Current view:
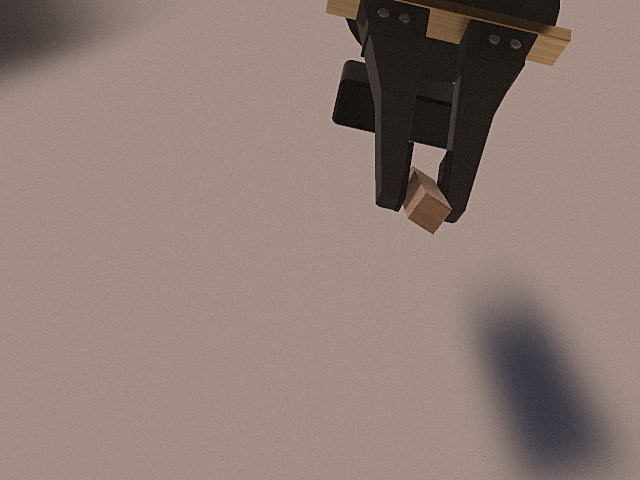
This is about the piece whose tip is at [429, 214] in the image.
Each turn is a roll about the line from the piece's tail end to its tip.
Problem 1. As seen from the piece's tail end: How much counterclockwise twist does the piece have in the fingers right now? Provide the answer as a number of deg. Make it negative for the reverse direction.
20
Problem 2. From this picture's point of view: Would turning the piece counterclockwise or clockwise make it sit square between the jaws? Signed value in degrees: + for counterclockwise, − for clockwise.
20
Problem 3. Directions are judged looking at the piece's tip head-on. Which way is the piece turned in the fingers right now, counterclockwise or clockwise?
clockwise
